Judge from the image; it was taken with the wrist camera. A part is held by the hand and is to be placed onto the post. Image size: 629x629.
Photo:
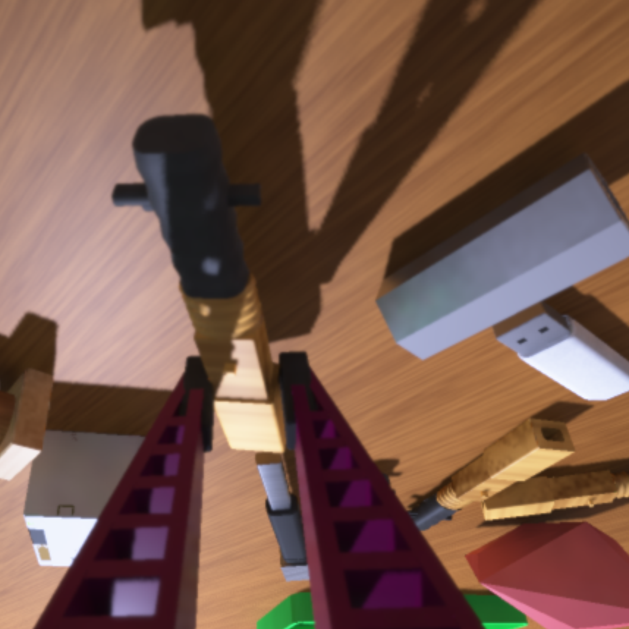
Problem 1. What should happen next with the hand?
Roll the part 10.9 degrees counterclockwise, as seen from its back end. Move the part 2 mm away from the camera. Then slide it straight on.
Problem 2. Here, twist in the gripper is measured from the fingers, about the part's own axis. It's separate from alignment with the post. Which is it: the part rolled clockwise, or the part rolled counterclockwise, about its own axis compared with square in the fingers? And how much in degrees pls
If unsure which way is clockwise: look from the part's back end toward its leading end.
clockwise, 10.5 degrees
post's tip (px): [268, 457]
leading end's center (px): [259, 432]
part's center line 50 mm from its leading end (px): [223, 306]
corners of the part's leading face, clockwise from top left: [236, 412], [289, 415], [284, 453], [229, 449]
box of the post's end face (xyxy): [255, 450, 281, 465]
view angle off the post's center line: 25.1 degrees
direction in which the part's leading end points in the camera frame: [0.17, 0.52, 0.84]
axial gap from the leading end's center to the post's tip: 20 mm
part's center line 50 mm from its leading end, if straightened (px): [222, 306]
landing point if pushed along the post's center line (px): [269, 464]
